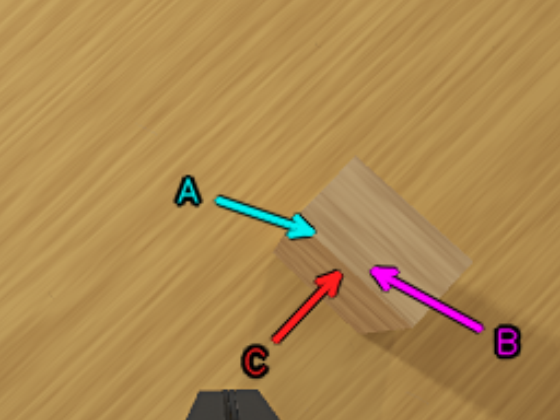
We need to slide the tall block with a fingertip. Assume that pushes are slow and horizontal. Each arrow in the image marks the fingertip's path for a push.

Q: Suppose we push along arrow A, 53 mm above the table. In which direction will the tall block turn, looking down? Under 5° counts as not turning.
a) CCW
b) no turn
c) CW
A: b
